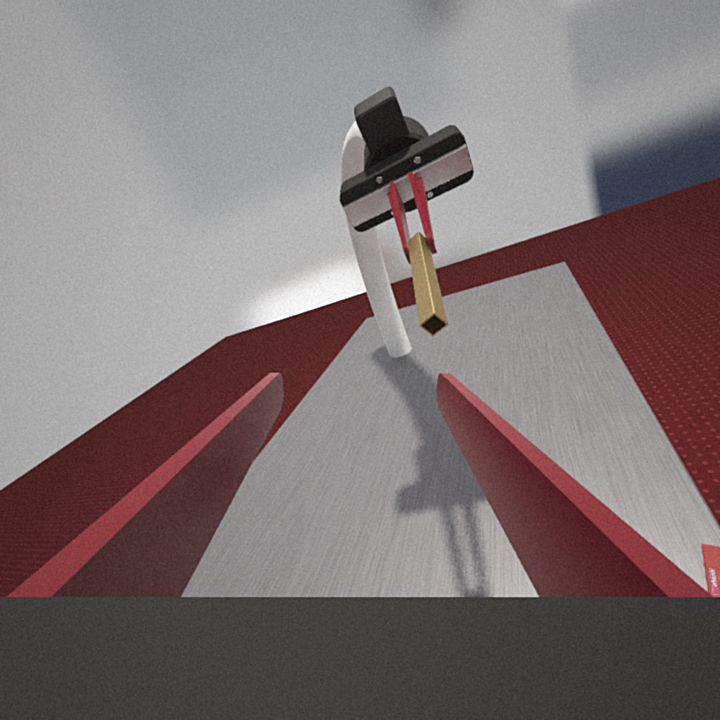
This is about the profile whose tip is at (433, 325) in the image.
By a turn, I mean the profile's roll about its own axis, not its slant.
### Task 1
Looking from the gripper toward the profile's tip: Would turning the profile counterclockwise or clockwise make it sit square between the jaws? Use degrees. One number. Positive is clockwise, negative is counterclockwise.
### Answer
-22.3

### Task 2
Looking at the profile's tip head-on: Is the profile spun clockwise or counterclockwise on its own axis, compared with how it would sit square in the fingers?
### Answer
Counterclockwise
